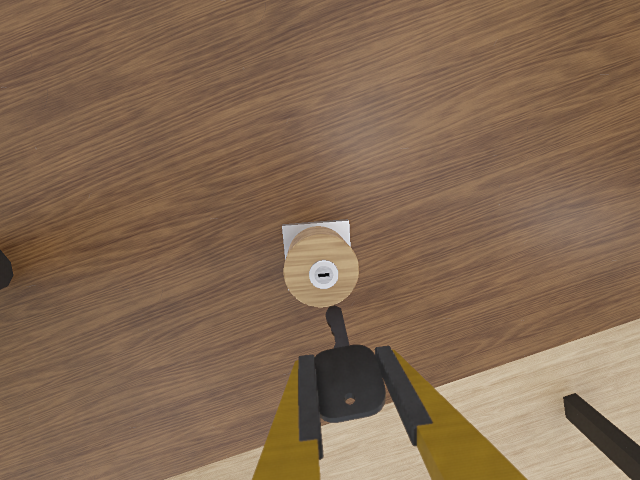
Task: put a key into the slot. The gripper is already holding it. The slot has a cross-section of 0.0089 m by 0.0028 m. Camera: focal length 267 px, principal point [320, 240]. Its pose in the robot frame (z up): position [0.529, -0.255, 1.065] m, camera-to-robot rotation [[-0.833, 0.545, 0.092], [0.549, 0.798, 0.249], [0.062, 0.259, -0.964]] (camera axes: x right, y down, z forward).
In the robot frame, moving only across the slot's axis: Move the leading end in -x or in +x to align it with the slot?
+x
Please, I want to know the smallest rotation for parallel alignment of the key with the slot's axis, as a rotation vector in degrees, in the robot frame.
[19, -9, 0]
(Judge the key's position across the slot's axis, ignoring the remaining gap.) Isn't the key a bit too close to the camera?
Yes
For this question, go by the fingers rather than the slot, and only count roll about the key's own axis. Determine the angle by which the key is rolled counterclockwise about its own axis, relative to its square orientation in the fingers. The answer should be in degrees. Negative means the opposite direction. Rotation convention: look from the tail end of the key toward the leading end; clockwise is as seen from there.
6.9
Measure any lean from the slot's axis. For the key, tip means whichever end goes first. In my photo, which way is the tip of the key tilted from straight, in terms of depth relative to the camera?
Toward the camera
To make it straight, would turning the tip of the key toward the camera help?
No
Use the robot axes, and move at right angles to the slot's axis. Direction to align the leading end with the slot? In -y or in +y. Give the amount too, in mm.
+y, 3.1 mm
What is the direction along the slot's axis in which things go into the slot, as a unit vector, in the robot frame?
[0.05, 0.08, -1.00]
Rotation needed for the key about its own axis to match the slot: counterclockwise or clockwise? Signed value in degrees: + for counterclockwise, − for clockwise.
-6.9
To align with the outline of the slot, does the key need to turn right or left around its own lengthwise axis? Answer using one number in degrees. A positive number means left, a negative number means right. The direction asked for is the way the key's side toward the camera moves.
-6.9
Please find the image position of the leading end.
[332, 307]
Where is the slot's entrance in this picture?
[323, 275]
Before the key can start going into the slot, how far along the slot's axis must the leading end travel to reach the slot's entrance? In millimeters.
Unclear at this size: roughly 62 to 84 mm. A closer look would settle it.
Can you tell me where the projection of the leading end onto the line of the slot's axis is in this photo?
[333, 313]
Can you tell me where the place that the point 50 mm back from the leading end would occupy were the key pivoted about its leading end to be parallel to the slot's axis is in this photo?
[347, 369]
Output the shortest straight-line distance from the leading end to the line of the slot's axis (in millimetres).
3.5 mm
